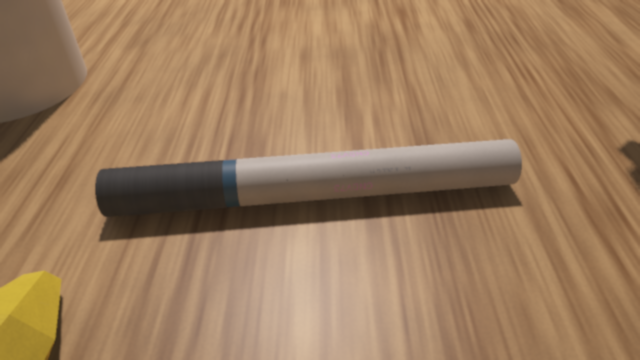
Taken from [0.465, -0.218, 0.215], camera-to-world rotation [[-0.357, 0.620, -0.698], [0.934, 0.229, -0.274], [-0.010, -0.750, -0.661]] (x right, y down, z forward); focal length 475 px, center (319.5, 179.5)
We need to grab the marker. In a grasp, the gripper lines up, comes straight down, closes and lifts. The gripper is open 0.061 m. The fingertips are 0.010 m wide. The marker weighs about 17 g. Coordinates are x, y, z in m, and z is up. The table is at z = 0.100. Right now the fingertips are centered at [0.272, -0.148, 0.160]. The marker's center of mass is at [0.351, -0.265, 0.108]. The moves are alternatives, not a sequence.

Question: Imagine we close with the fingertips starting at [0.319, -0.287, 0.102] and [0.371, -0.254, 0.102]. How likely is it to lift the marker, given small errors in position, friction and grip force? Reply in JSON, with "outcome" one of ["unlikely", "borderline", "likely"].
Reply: {"outcome": "likely"}

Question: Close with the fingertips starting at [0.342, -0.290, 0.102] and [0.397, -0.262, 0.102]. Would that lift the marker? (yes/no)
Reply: yes

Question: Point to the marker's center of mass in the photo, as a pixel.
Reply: [312, 177]

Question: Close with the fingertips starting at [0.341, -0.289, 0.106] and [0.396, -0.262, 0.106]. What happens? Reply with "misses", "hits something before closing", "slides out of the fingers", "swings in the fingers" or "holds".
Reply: holds

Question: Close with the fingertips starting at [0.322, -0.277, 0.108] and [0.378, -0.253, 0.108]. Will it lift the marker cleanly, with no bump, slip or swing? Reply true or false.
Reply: true

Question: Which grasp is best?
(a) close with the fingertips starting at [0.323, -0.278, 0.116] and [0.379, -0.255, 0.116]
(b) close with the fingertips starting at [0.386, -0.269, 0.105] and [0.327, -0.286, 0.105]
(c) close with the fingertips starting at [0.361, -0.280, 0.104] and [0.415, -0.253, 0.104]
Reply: (b)

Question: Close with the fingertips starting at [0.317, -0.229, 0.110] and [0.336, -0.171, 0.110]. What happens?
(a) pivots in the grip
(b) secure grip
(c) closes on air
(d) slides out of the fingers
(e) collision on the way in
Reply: d

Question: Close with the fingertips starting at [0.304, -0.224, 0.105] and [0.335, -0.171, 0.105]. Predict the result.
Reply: A finger catches its edge, and pushes it aside.

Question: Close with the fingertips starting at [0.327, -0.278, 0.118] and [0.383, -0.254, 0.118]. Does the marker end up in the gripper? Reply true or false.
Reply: false

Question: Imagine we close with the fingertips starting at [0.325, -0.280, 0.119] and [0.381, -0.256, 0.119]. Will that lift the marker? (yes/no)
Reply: no

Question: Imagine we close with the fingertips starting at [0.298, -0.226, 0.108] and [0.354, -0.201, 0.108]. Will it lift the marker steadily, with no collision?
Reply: Yes.
